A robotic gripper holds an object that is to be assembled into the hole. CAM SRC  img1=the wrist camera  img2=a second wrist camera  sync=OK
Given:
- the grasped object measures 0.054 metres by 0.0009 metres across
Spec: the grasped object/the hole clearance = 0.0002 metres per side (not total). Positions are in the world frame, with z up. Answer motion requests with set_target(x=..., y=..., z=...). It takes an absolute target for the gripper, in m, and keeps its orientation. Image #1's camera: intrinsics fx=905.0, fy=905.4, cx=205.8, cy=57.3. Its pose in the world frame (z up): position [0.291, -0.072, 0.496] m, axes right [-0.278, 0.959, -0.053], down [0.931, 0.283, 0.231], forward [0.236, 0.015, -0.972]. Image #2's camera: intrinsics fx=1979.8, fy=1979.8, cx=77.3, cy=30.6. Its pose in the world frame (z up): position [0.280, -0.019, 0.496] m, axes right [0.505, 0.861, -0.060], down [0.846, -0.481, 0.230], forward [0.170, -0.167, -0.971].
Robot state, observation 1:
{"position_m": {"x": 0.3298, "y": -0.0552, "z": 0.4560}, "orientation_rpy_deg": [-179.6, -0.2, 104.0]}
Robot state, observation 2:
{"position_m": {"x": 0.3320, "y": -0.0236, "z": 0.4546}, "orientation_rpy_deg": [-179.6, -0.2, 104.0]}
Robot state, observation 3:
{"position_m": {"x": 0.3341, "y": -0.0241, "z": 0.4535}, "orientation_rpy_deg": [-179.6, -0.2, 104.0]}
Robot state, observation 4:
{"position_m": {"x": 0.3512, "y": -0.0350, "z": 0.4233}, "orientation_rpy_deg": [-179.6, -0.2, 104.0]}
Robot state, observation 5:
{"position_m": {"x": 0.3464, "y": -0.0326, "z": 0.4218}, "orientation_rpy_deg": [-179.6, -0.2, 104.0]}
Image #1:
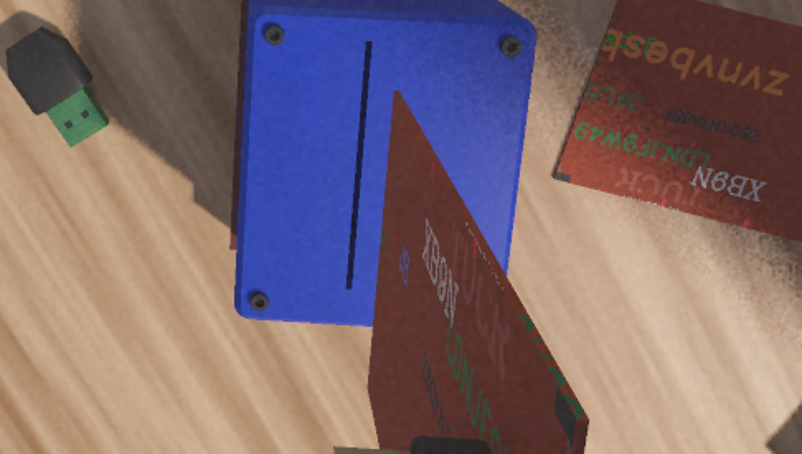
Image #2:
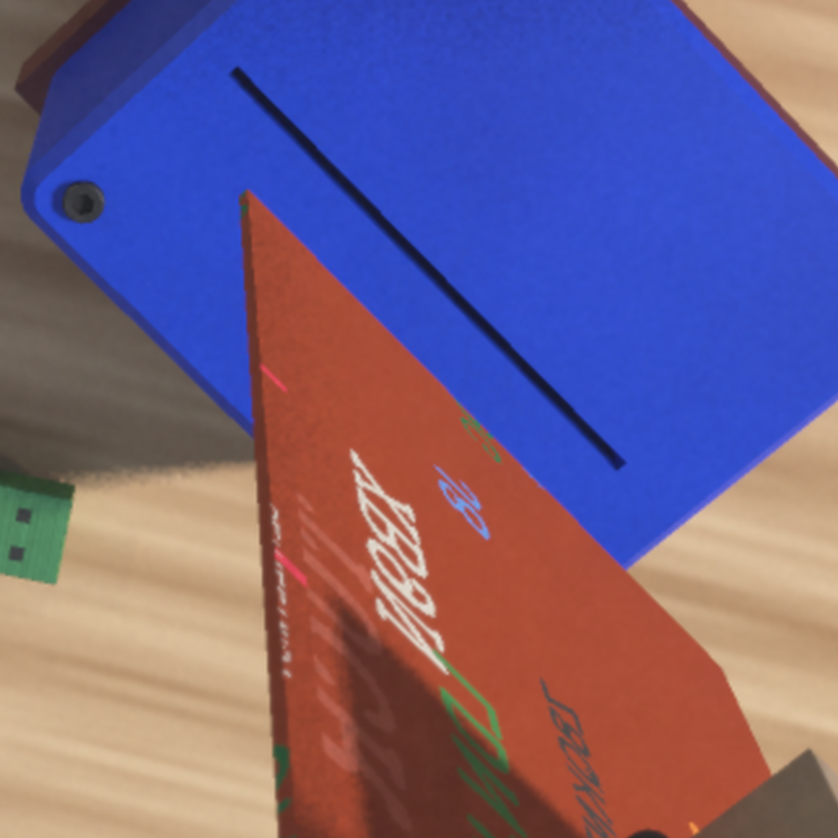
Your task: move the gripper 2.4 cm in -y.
set_target(x=0.3464, y=-0.0566, z=0.4218)
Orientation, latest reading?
[-179.6, -0.2, 104.0]
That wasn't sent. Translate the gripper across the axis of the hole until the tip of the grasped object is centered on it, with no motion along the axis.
set_target(x=0.3463, y=-0.0327, z=0.4218)
